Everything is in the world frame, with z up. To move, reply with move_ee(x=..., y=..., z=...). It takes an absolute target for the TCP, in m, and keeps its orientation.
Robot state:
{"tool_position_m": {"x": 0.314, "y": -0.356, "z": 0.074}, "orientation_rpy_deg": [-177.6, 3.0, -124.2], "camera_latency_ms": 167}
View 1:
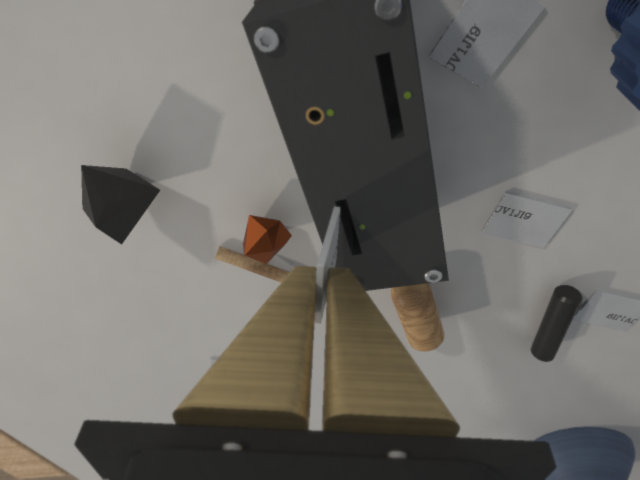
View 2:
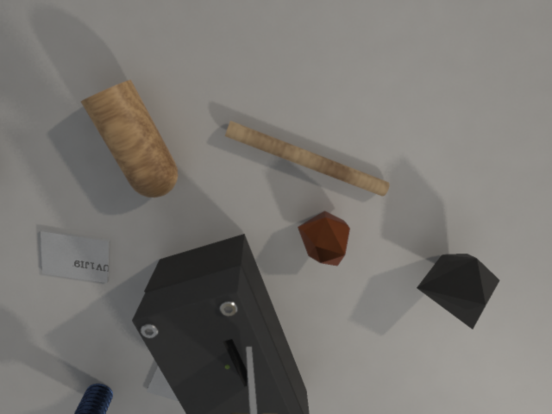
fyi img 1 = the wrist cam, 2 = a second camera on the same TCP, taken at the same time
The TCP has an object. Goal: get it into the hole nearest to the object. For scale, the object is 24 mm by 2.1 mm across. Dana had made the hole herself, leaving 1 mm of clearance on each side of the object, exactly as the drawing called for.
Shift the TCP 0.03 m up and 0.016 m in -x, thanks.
move_ee(x=0.298, y=-0.356, z=0.104)
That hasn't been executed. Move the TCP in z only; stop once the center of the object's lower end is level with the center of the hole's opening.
move_ee(x=0.314, y=-0.356, z=0.071)
